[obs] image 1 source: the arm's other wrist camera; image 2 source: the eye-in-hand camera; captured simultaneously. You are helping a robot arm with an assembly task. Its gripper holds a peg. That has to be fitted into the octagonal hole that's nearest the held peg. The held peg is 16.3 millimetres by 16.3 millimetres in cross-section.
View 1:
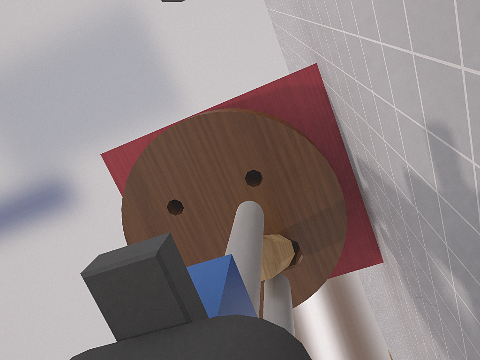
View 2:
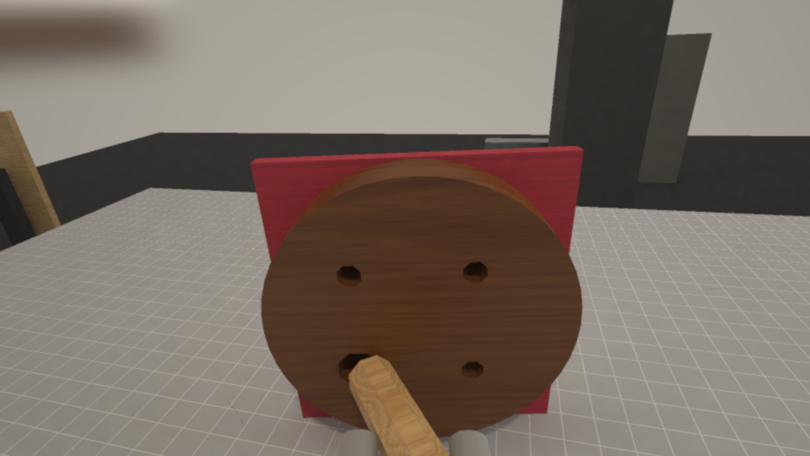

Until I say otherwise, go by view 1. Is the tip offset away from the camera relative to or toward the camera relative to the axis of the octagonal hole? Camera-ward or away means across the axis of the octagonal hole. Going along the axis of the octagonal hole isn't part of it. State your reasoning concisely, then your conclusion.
View 1: tip at (277, 251), octagonal hole at (284, 253)
View 2: tip at (369, 374), octagonal hole at (360, 372)
Let g be the gap along the axis, d the offset away from view 1's camera, and s the offset to the right in view 1
s ≈ -3.6 mm
In view 1 it looks -1.2 mm out along the axis: 0.48 g + 0.88 d + 0.02 s = -1.2
In view 2 it looks 0.4 mm out along the axis: 0.7 g - 0.07 d + 0.71 s = 0.4
Solving: g = 3.9 mm, d = -3.4 mm
So: Toward

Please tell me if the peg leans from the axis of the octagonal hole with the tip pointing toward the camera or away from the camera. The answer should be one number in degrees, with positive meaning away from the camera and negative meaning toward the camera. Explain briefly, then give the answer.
Tip at (277, 251)
30 mm back along its center line: (266, 255)
If it were straight, that would be at (278, 285)
The difference has a component of 26.3 px toward the camera
At about 2.07 px/mm, that's 26.3 / 2.07 = 12.7 mm
Its rear end leans asin(12.7 / 30) = 25° that way, so its tip points away from the camera
So: 25

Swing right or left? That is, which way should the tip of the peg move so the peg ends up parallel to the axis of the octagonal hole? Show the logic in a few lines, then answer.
Tip at (277, 251)
30 mm back along its center line: (266, 255)
If it were straight, that would be at (278, 285)
The difference has a component of 10.2 px left
At about 2.34 px/mm, that's 10.2 / 2.34 = 4.4 mm
Its rear end leans asin(4.4 / 30) = 8° that way, so its tip points right
So: Left

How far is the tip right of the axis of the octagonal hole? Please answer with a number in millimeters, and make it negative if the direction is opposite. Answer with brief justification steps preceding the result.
Tip at (277, 251), octagonal hole at (284, 253)
Gap along the axis ≈ 3.9 mm
Pushed straight in, it lands at (277, 248)
Its miss has a component of 6.8 px left
Scale that way ≈ 1.92 px/mm
Offset = 6.8 / 1.92 = 3.5 mm
So: -3.5
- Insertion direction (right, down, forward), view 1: [0.09, -0.28, 0.96]
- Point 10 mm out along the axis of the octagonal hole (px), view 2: (357, 392)
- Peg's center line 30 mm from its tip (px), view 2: (403, 435)
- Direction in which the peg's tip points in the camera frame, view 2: [-0.43, -0.35, 0.83]
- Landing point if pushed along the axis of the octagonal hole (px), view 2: (370, 367)
